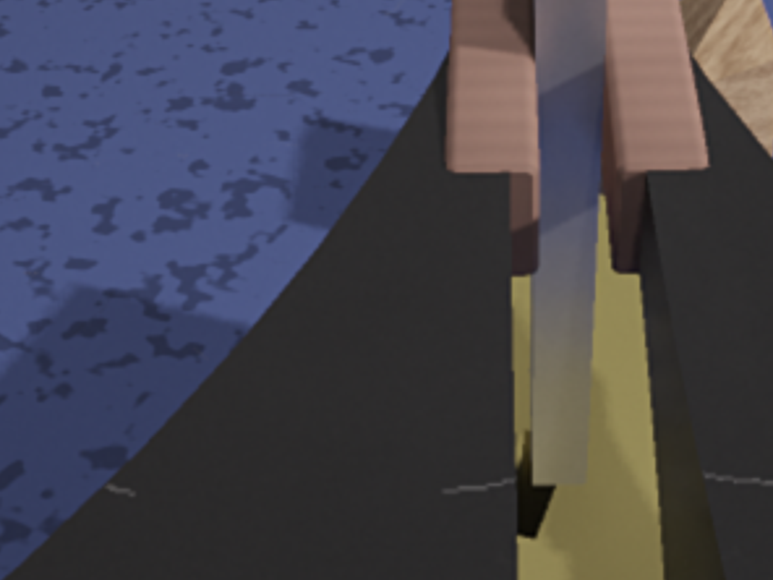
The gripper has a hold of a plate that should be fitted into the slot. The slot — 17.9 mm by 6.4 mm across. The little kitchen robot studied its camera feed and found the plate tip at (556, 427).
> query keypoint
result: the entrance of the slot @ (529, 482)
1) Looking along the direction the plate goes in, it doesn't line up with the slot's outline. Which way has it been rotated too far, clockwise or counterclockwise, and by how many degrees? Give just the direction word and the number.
counterclockwise 17
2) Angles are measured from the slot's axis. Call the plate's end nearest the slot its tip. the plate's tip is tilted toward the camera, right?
no
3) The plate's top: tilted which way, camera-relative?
Toward the camera.
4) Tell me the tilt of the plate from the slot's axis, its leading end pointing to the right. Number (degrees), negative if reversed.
1
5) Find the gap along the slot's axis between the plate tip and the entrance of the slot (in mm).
8 mm
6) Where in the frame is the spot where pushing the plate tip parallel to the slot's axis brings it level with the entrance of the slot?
(554, 473)
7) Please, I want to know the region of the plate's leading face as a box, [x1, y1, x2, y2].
[529, 371, 586, 485]
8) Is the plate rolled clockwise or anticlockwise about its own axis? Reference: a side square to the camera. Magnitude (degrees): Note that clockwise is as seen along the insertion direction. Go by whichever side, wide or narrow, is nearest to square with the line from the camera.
Anticlockwise, 3°
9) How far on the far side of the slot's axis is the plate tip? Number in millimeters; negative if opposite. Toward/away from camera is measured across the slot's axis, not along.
2
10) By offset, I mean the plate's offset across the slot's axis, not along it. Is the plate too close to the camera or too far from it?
Too far
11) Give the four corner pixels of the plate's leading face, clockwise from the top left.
(529, 372), (579, 371), (586, 484), (532, 485)
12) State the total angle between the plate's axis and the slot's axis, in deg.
8°
